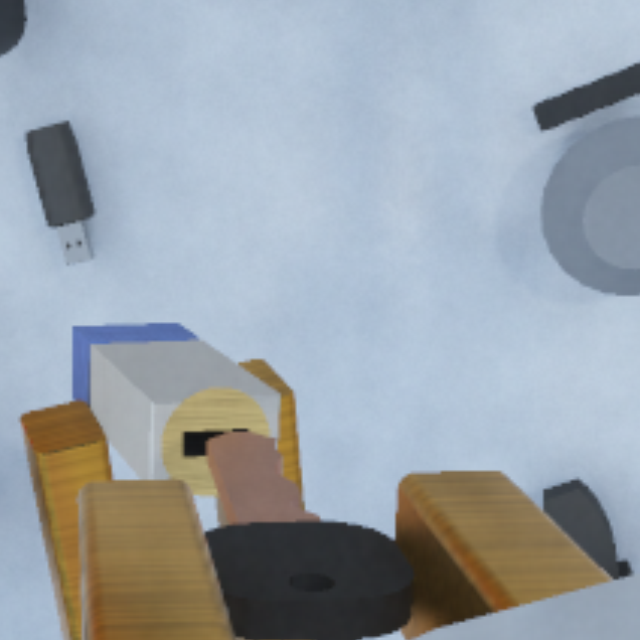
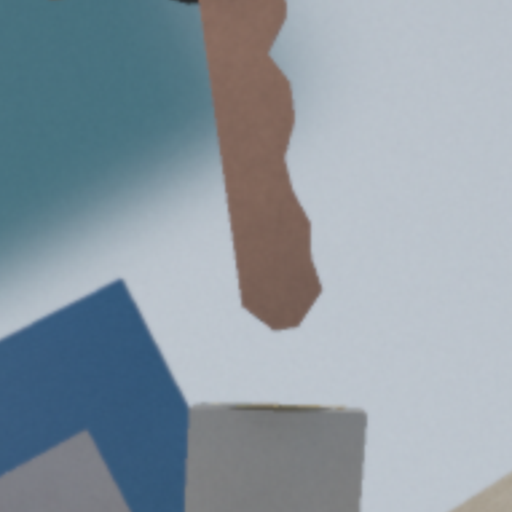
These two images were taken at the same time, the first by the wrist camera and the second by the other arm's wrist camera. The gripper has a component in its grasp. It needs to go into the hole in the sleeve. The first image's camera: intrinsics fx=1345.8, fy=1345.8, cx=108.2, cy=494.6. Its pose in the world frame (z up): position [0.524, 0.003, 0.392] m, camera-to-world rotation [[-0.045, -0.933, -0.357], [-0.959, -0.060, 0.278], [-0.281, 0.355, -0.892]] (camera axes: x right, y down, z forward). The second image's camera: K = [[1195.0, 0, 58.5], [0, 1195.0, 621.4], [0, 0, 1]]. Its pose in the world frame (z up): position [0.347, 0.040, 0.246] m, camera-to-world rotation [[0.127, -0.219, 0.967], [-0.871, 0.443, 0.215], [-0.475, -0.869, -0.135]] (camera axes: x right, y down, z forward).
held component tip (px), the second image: (286,328)
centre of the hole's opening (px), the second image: (278,405)
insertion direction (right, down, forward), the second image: [-0.03, 0.98, 0.20]
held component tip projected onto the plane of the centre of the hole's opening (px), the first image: (219,426)
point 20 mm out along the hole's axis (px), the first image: (271,493)
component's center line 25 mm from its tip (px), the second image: (251,66)
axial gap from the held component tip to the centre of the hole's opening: 7.5 mm
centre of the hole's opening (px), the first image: (215,442)
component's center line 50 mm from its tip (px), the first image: (317,618)
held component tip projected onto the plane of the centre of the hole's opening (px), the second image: (281,405)
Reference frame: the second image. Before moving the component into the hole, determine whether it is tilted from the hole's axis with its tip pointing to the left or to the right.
right
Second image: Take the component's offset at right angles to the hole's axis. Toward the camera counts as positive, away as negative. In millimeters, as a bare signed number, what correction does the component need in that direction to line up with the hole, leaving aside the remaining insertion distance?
2.1
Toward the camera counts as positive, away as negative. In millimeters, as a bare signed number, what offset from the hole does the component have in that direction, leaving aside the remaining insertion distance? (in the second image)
-2.1
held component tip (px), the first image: (238,443)
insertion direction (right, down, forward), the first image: [-0.23, -0.31, 0.92]
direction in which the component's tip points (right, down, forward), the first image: [-0.04, -0.33, 0.94]
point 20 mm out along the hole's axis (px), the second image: (291,194)
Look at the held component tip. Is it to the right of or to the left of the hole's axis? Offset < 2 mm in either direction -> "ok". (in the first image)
ok
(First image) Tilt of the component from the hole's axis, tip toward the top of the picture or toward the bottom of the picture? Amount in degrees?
0 deg
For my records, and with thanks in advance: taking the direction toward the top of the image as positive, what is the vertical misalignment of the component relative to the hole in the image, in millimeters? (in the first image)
+2.1 mm
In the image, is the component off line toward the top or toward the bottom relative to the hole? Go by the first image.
Toward the top
